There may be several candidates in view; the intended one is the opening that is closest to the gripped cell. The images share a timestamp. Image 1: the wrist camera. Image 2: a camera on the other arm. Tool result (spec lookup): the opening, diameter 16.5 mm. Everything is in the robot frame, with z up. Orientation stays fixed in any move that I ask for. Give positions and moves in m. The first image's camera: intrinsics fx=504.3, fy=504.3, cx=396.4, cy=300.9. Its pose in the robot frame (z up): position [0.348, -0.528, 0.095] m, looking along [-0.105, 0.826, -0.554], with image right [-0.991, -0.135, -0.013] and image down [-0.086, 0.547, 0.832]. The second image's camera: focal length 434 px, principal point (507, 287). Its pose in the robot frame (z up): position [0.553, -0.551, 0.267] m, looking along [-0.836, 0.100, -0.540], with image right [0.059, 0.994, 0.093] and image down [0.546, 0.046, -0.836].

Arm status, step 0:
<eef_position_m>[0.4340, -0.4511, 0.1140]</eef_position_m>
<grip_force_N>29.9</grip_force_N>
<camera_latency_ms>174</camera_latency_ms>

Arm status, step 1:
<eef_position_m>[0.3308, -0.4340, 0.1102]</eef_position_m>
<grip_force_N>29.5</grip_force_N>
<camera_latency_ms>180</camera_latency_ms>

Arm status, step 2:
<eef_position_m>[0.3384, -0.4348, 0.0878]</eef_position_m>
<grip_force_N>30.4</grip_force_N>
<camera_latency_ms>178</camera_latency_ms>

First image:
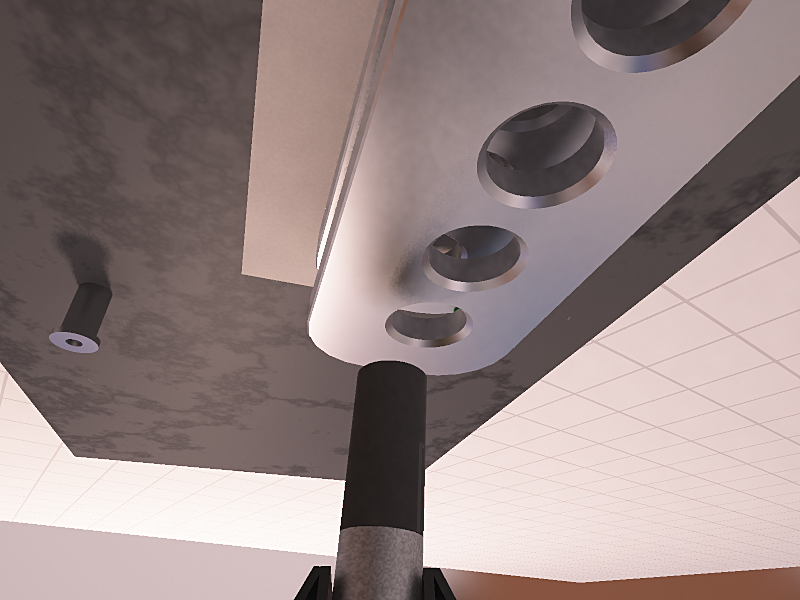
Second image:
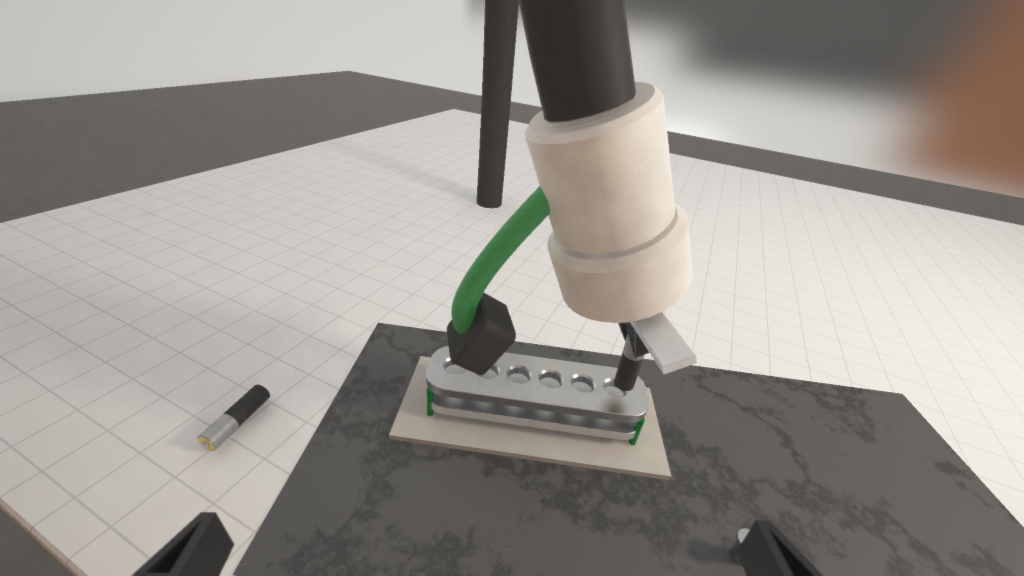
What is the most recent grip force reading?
30.4 N
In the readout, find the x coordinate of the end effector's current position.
0.3384
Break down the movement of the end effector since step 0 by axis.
[-0.0956, 0.0163, -0.0262]
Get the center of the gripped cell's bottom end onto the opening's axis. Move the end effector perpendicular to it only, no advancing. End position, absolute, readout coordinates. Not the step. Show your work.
Now at [0.3384, -0.4348, 0.0878]
Move by [-0.0076, -0.0014, 0.0000]
x: 0.3384 - 0.0076 = 0.3308
y: -0.4348 - 0.0014 = -0.4362
z: 0.0878 + 0.0000 = 0.0878
So: [0.3308, -0.4362, 0.0878]
